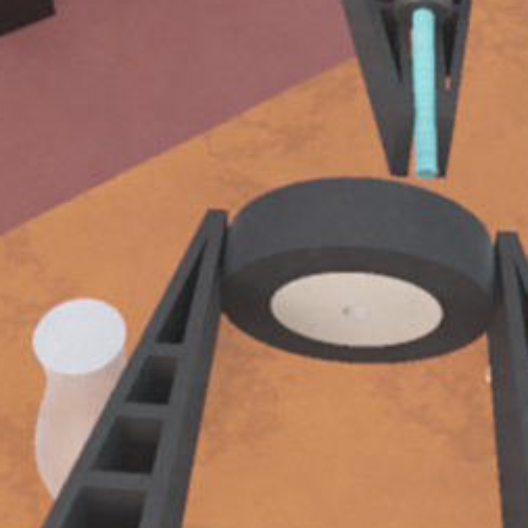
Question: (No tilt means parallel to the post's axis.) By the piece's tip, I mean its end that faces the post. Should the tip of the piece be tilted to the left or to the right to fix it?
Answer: The tip should be tilted to the left.
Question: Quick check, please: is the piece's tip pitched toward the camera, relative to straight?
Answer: No
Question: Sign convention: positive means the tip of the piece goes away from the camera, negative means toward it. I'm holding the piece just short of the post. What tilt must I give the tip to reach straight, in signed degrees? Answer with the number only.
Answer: -6
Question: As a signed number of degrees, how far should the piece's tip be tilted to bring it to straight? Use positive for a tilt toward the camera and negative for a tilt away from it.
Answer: +6°
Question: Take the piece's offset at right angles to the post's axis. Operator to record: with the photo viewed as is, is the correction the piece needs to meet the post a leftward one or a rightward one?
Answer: Rightward
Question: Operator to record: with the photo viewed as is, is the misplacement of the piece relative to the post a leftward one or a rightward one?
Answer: Leftward
